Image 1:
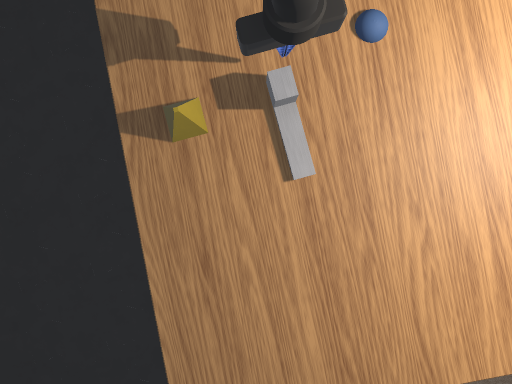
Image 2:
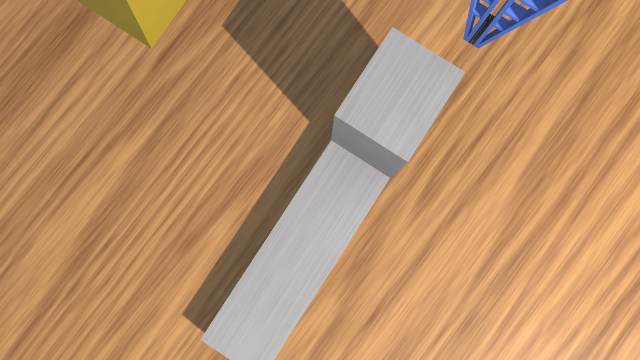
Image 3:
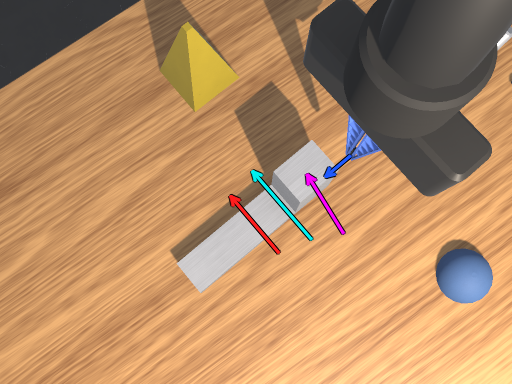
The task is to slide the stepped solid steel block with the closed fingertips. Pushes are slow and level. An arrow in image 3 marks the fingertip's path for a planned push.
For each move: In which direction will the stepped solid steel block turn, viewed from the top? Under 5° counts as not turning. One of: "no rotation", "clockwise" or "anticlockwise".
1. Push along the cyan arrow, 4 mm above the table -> anticlockwise
